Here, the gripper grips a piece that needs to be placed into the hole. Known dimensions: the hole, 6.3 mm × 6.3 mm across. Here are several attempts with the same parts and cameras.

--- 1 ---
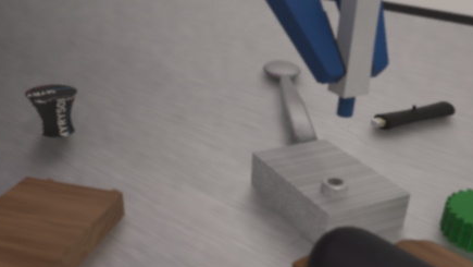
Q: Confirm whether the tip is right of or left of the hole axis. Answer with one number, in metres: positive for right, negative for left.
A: 0.0000
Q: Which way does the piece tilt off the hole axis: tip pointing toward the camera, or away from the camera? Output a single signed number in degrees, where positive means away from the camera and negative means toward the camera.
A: 0

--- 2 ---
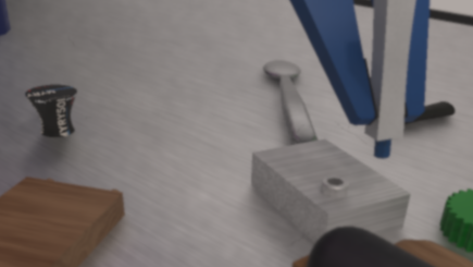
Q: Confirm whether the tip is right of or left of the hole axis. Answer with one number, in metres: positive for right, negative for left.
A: 0.0160
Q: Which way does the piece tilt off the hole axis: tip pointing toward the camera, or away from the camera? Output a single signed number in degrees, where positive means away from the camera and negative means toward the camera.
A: -2

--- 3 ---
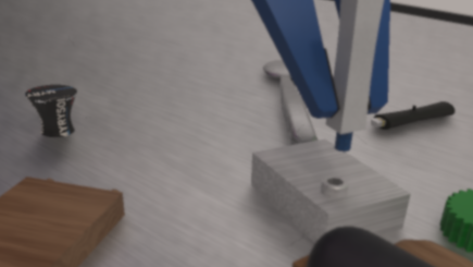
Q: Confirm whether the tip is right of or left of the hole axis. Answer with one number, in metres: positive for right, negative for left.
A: 0.0010

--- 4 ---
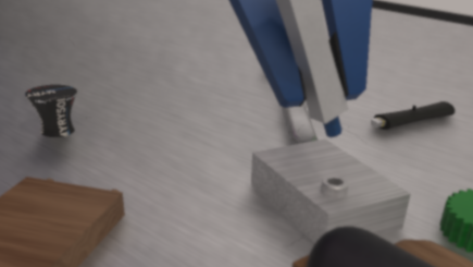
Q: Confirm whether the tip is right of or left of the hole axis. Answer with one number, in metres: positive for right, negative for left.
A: -0.0028
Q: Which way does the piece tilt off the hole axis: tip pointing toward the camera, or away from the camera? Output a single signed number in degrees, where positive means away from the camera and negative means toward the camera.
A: 8

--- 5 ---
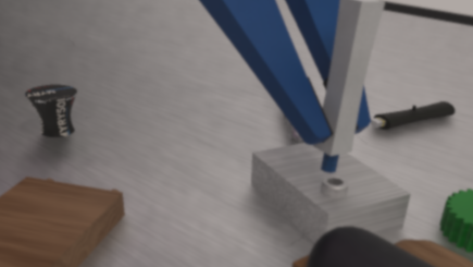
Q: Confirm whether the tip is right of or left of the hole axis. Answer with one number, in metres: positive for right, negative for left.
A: -0.0033
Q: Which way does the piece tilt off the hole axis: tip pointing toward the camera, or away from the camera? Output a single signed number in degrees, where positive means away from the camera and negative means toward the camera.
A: -3

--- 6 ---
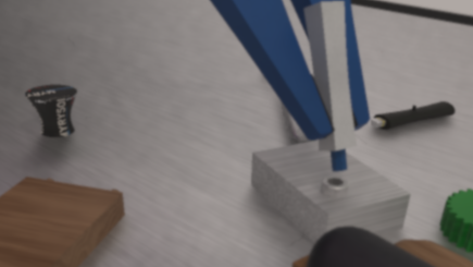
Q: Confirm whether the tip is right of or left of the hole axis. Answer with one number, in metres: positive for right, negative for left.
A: 0.0012
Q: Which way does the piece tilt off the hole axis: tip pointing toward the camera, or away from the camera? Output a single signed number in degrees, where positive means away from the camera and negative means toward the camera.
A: -17

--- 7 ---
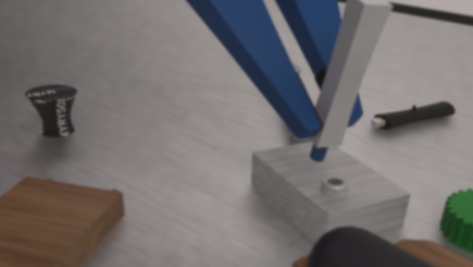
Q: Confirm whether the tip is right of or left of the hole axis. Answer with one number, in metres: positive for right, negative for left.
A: -0.0083
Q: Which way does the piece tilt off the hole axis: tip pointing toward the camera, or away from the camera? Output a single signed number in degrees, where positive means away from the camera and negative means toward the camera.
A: 7

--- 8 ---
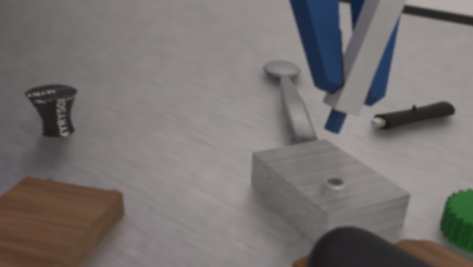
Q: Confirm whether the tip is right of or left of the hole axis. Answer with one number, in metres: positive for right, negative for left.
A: -0.0040
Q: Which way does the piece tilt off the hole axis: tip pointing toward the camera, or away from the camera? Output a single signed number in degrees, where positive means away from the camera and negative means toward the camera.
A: -13
